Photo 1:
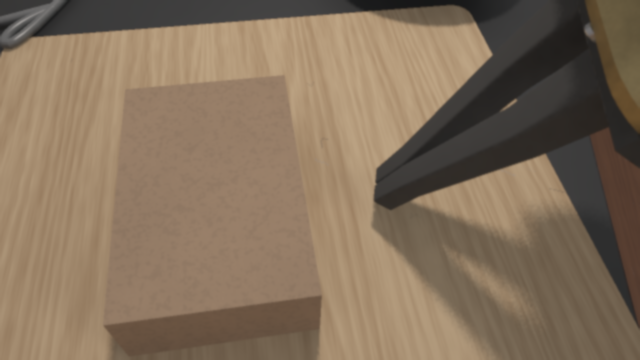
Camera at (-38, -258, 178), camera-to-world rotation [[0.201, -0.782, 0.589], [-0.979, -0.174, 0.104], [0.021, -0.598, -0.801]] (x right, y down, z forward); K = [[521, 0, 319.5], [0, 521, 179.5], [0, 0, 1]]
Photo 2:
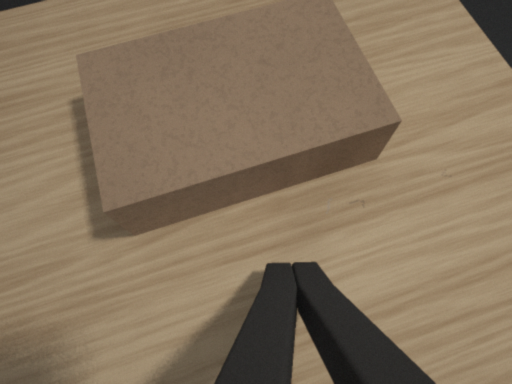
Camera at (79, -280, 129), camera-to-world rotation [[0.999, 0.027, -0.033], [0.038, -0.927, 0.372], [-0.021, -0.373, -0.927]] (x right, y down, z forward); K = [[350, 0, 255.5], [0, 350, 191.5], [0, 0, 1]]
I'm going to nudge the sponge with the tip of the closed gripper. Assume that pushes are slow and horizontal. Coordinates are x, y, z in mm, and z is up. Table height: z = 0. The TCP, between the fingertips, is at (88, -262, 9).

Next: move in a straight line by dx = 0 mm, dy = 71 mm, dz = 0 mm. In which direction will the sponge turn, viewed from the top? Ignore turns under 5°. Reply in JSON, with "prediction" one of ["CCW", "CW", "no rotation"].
{"prediction": "CCW"}

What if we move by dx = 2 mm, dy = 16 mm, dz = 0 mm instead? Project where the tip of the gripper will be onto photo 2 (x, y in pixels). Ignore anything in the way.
(298, 230)
